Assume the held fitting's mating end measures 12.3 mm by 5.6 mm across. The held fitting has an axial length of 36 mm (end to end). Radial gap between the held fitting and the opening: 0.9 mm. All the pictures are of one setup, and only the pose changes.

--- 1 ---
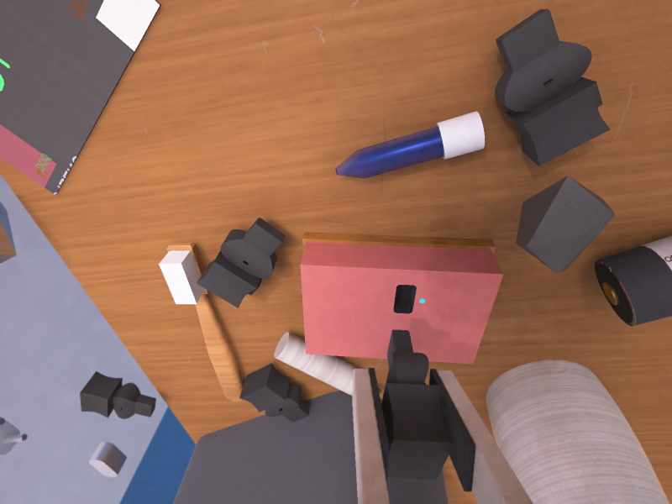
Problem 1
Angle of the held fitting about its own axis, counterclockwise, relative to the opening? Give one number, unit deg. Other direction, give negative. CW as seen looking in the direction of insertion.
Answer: -3
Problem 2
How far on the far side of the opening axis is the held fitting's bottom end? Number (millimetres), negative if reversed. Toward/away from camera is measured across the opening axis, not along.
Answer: -1
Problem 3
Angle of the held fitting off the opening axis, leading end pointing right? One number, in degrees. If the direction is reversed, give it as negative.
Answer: -3
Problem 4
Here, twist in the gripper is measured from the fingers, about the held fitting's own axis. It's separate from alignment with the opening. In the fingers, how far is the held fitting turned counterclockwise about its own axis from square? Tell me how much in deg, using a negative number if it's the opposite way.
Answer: -3
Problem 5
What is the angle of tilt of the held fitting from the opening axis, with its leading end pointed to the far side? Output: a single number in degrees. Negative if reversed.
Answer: -3
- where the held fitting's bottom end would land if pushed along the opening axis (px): [393, 298]

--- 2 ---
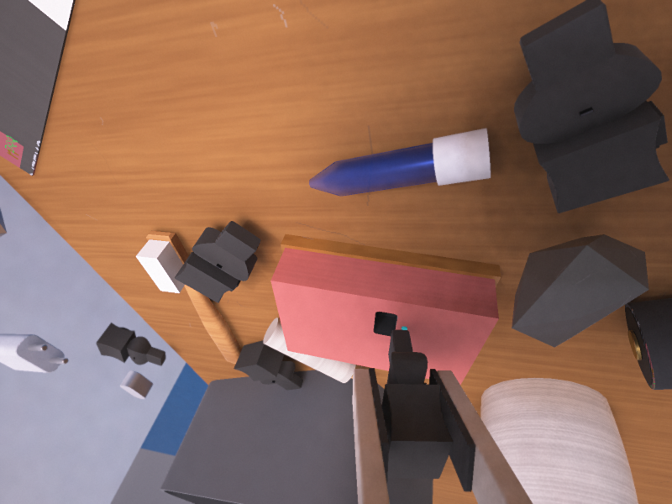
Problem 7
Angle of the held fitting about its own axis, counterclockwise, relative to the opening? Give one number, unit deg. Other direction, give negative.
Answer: 0
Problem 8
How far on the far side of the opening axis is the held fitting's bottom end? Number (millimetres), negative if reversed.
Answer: 0
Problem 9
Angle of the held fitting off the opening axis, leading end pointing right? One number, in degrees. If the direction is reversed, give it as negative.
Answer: -12
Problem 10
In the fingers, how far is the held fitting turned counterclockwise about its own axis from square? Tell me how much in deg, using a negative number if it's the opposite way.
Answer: 0
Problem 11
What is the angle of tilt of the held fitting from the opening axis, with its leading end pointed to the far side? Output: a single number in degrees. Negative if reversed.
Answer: +10
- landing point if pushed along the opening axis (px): [399, 327]

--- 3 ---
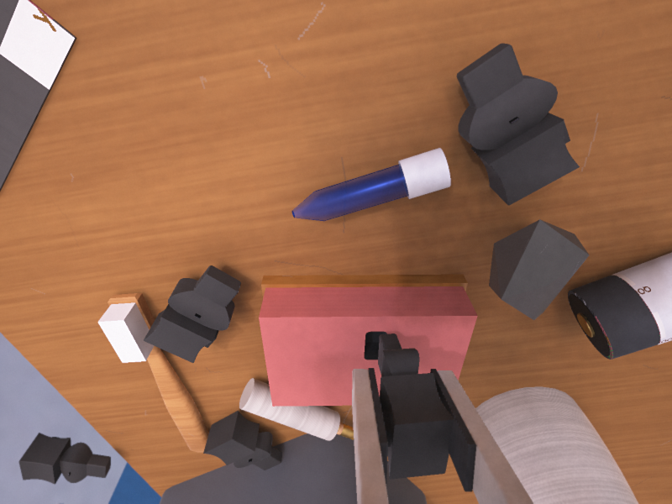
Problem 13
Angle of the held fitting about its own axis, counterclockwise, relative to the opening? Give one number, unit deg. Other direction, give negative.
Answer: 0
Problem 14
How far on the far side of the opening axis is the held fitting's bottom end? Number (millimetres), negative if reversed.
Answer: -3
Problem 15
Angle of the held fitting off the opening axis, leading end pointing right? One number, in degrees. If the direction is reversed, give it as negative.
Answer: -6
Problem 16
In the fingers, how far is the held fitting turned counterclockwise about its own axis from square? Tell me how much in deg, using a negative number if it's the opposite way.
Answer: +1
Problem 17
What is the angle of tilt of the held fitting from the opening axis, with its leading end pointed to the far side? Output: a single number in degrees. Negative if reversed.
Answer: +7
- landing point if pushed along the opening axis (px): [384, 338]

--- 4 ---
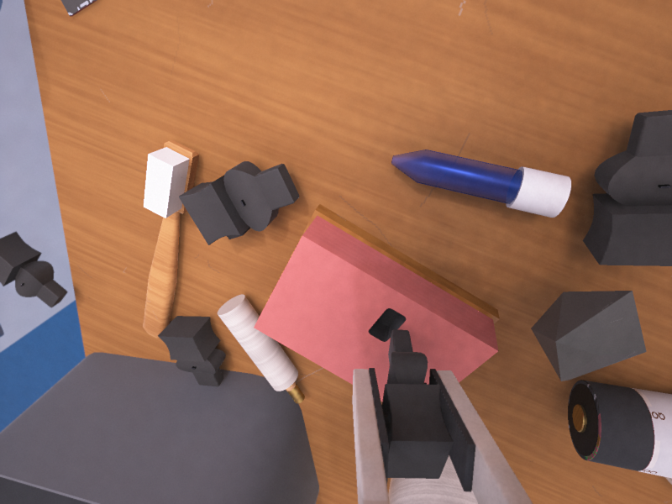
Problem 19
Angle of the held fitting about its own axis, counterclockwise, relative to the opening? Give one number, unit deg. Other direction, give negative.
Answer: +26
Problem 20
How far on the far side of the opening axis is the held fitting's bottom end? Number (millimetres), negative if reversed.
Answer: +3
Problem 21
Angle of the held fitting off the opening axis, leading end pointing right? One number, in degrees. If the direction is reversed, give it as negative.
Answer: -14
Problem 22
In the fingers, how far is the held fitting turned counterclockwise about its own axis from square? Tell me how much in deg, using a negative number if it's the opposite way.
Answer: 0
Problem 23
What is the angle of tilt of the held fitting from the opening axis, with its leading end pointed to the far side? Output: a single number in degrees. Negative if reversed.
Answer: -5
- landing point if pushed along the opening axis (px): [399, 335]

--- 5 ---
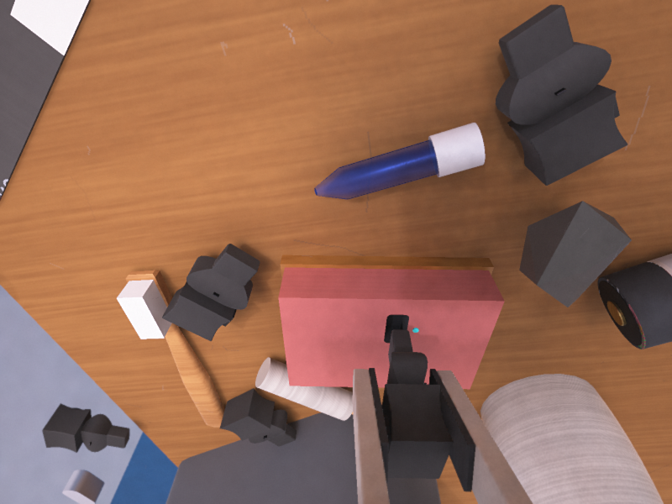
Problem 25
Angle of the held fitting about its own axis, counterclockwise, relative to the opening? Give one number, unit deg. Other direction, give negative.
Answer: 0
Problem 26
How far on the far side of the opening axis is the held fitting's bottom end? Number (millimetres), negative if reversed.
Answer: 0
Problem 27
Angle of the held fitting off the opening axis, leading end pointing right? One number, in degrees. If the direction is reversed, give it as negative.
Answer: 0
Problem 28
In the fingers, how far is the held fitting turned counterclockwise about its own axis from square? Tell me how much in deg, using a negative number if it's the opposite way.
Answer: 0
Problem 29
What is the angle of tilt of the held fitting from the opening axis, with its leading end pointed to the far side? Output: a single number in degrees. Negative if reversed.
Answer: 0
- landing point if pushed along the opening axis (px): [396, 329]

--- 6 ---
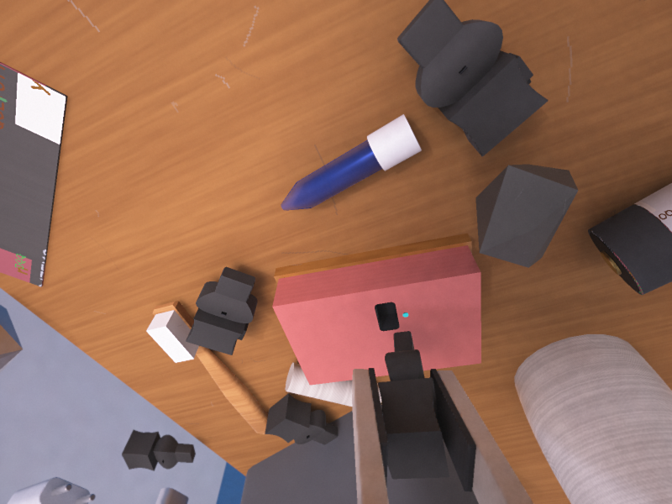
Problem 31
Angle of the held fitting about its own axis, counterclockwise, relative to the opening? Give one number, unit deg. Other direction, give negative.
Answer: +1
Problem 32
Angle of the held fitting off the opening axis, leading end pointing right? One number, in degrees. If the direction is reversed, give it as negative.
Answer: +4
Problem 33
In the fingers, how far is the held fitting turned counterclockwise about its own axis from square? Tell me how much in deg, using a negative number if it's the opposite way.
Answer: +15
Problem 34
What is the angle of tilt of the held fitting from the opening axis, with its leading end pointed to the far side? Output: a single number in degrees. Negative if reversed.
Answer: +5
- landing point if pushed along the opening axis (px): [399, 316]

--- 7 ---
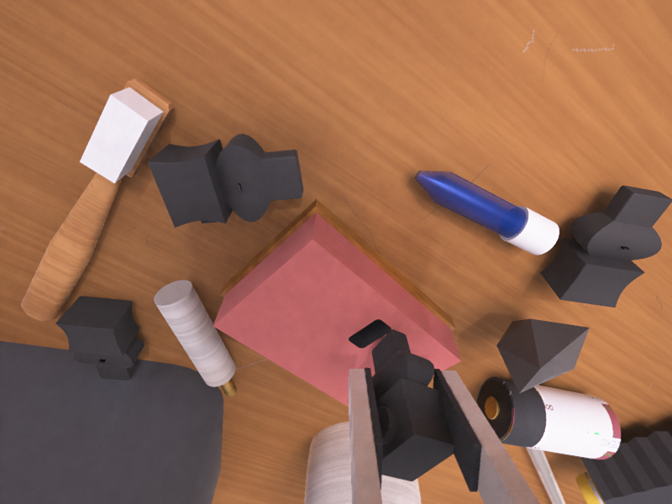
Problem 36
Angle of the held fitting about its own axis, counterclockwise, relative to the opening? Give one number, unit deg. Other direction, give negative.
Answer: +14
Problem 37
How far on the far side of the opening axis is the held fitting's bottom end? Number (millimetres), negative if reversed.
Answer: +2
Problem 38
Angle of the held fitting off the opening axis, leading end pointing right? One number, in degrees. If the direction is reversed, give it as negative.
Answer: -3
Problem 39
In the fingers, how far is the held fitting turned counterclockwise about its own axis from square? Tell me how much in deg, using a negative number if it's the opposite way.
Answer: -30
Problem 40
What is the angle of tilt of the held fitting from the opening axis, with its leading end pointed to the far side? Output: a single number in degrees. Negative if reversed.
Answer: -1
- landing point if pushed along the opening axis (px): [387, 336]

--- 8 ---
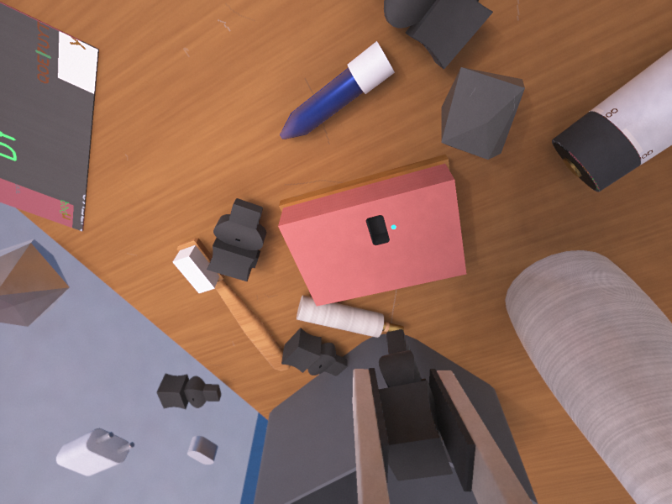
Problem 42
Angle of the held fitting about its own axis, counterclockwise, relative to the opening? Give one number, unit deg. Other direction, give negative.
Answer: +2
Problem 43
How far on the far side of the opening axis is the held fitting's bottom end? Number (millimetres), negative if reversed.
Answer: +13
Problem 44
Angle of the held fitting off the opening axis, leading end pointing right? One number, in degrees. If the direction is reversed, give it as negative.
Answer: 0
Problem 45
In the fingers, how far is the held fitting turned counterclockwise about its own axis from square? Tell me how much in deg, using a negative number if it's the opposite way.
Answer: +20
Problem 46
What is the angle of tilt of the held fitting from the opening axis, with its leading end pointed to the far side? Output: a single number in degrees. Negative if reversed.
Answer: 0
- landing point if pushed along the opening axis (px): [385, 255]
